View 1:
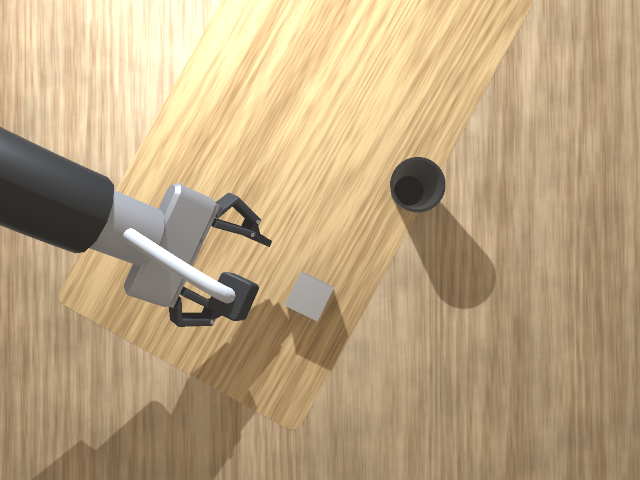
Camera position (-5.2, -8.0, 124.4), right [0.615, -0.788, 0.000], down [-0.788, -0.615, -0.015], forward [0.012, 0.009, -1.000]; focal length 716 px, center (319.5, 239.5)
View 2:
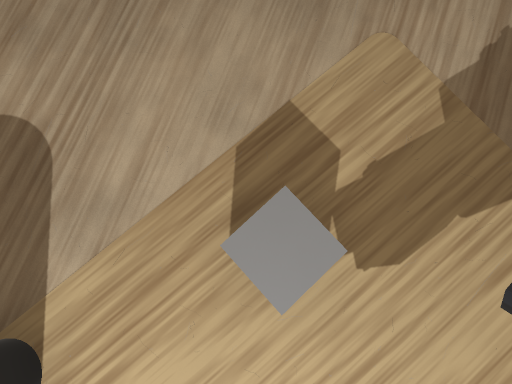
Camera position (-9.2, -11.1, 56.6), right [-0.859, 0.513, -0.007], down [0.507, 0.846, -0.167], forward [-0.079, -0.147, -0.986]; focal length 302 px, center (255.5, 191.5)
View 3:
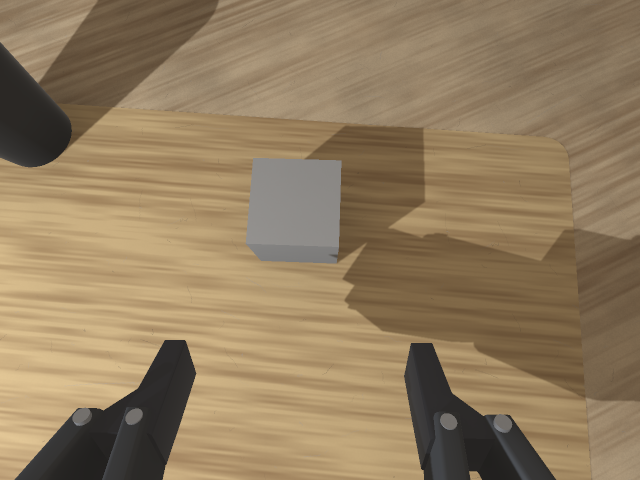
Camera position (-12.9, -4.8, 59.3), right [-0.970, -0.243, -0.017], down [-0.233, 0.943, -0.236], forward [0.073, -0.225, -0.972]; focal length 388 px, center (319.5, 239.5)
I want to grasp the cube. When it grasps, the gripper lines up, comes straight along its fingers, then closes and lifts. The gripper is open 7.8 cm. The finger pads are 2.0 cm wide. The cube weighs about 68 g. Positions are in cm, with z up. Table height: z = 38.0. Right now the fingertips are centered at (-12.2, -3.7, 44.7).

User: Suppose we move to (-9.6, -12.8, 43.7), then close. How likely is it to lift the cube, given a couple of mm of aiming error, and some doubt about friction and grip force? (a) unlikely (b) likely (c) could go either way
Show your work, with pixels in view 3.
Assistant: Open fingertips: (208, 134) and (384, 134)
Their height above the table: 5.7 cm
Way in: clear.
Between the pads: nothing. They close 1.0 cm to the side of it.
Answer: a

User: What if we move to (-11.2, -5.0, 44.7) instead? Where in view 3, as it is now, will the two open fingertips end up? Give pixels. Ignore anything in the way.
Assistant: (178, 314) and (388, 316)

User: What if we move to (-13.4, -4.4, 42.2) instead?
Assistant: (245, 343) and (428, 346)
